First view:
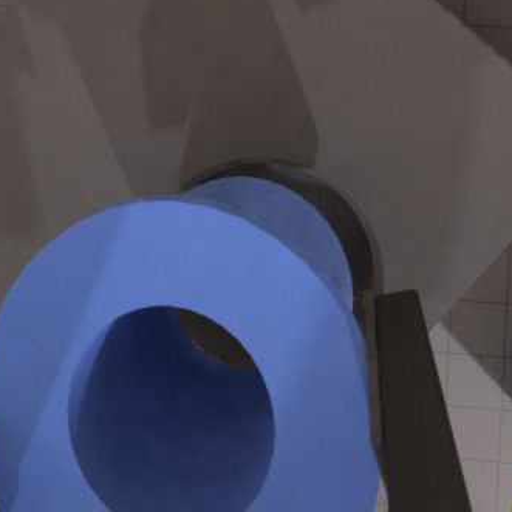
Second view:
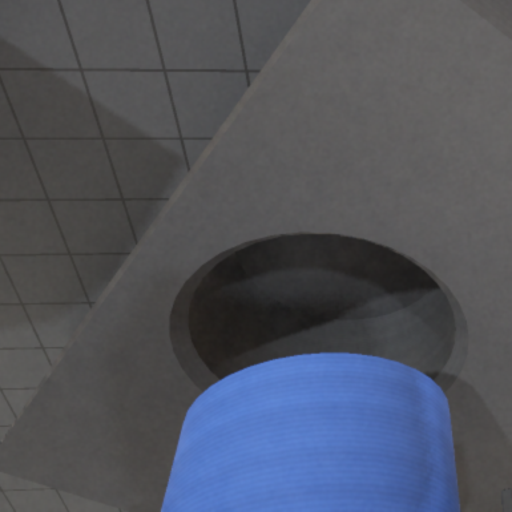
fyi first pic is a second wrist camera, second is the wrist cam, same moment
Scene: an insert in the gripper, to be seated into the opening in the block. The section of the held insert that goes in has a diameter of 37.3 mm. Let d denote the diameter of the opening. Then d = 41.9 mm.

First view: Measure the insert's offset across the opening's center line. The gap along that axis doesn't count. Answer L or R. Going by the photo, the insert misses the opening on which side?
L
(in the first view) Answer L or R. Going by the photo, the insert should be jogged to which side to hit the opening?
R
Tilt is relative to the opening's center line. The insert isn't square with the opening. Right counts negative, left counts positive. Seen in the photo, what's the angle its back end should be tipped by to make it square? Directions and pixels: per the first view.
-7°
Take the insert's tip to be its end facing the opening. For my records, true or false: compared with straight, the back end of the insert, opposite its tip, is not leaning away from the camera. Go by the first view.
True
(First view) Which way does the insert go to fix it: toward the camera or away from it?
Away from the camera, 4.2 mm.
